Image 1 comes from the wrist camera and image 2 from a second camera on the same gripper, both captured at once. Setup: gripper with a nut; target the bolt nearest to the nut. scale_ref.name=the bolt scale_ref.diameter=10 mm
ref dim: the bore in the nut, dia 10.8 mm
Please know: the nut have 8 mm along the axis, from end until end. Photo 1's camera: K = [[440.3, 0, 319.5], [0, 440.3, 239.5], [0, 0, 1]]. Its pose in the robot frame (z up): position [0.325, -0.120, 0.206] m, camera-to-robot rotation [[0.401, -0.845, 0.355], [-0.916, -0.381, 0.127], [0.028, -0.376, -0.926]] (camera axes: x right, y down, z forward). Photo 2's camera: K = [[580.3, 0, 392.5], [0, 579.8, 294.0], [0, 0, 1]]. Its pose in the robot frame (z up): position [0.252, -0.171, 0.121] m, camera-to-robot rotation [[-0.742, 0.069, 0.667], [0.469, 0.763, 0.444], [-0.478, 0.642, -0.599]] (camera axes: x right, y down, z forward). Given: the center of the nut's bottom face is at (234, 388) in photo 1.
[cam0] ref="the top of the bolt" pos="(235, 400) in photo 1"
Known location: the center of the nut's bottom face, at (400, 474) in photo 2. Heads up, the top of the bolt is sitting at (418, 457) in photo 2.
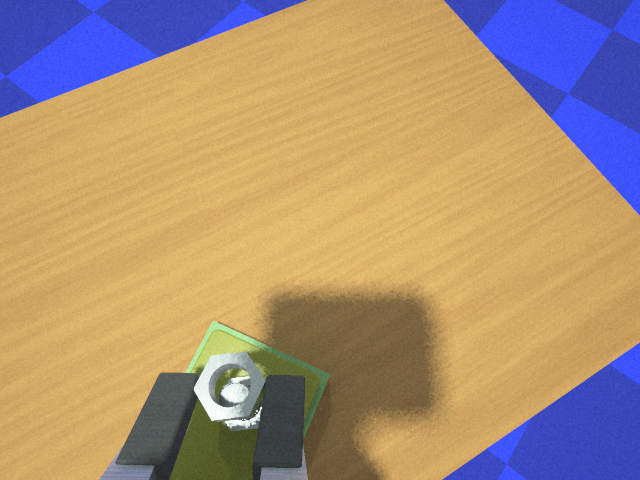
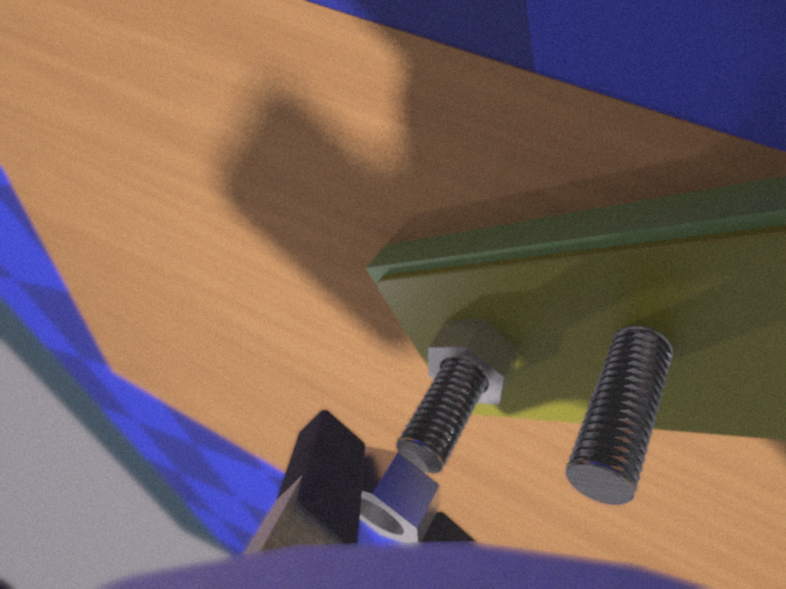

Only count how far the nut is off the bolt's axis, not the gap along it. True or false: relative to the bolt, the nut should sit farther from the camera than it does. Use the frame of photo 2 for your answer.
False

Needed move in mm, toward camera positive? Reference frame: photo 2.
2.6 mm

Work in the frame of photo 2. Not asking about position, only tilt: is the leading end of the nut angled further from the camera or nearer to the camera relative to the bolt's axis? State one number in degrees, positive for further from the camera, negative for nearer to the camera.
-3

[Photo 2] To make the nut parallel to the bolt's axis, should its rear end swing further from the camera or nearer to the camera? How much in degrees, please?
3° nearer

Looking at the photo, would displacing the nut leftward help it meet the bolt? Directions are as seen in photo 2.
No

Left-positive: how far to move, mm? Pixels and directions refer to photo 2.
-1.2 mm
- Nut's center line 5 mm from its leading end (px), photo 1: (231, 386)
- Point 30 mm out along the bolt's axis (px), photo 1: (214, 394)
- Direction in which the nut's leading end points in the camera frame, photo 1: [-0.02, 0.42, 0.91]
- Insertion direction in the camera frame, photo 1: [-0.03, 0.38, 0.93]
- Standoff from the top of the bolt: 3.5 mm
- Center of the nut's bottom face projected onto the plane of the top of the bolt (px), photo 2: (409, 459)
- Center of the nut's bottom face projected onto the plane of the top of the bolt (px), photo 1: (236, 389)
